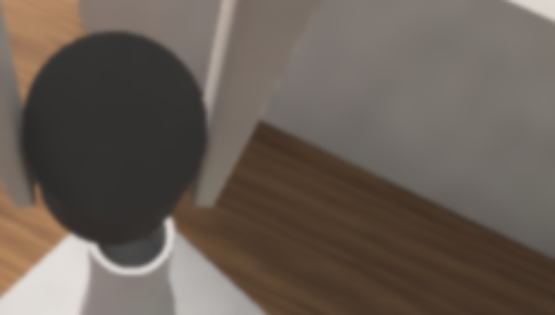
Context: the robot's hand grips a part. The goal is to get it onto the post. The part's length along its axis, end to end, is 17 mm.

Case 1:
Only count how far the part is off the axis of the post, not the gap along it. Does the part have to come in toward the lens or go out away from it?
in

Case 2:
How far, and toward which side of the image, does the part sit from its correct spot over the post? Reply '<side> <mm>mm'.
left 2.5mm

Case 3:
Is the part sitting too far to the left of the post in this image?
Yes

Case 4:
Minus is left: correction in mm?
2.5 mm

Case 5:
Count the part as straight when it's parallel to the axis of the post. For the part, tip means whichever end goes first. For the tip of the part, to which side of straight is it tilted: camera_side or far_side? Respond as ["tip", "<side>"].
["tip", "far_side"]

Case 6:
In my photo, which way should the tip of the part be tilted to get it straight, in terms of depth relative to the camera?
Toward the camera

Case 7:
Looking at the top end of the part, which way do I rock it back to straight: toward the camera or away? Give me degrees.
Away from the camera, 16°

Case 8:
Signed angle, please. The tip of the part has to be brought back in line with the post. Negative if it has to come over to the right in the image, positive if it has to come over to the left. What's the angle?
-2°

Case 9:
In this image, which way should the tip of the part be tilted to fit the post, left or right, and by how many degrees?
Right, 2 degrees

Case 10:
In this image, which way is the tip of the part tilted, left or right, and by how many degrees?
Left, 2 degrees
